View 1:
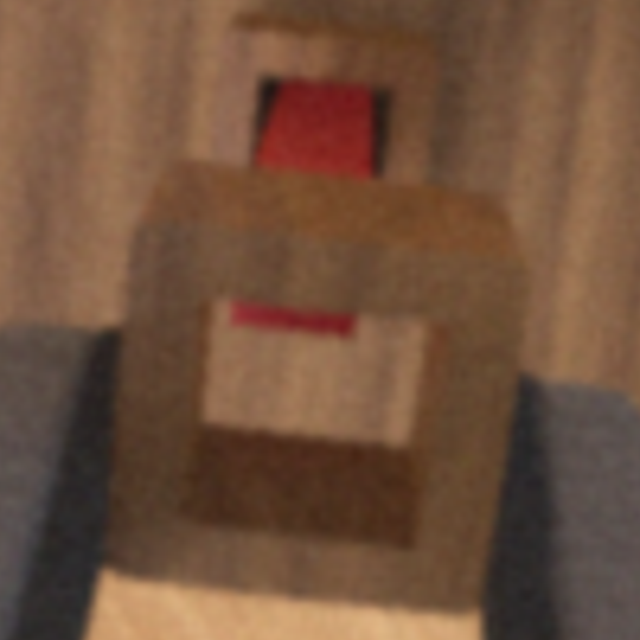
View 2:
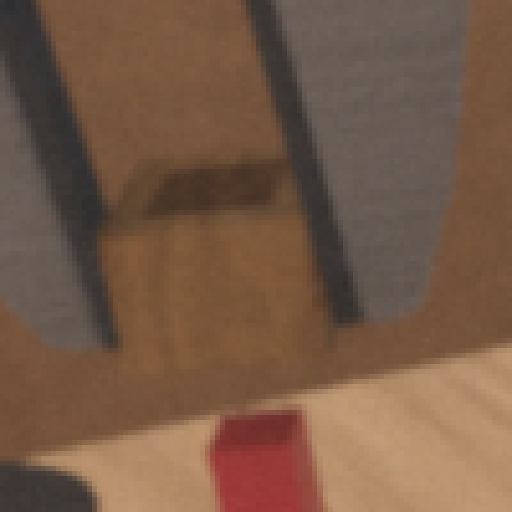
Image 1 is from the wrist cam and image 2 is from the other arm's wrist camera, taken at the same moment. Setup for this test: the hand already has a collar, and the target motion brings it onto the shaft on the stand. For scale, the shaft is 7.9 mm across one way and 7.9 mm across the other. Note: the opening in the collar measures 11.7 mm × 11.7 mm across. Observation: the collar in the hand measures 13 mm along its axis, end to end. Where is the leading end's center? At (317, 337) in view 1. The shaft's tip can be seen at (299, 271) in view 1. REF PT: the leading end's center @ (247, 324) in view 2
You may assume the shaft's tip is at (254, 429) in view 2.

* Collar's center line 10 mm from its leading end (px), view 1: (313, 402)
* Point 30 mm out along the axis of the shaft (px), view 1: (267, 457)
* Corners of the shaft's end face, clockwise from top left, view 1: (241, 202), (370, 217), (355, 339), (229, 324)
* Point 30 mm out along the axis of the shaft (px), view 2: (186, 127)
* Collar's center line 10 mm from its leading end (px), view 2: (225, 223)
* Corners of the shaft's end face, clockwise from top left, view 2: (221, 414), (303, 406), (289, 443), (205, 452)
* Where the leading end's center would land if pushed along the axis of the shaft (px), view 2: (270, 429)
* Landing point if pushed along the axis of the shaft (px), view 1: (323, 283)
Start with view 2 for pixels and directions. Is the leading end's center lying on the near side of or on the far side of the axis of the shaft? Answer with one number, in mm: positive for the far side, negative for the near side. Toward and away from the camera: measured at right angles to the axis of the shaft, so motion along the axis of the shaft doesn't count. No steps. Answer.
-1
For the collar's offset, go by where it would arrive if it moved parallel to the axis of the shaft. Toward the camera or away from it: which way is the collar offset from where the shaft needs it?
Toward
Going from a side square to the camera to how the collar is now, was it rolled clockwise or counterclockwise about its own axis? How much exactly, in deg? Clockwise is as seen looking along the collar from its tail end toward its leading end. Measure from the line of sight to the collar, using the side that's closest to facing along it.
Clockwise, 15°
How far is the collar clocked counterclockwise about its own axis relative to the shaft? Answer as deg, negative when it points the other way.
0
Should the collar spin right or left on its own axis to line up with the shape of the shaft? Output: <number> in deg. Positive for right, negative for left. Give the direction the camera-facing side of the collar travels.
0
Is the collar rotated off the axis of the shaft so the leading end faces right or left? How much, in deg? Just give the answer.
Left, 1°
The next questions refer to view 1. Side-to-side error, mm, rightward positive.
2 mm
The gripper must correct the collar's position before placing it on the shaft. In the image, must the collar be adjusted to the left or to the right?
To the left
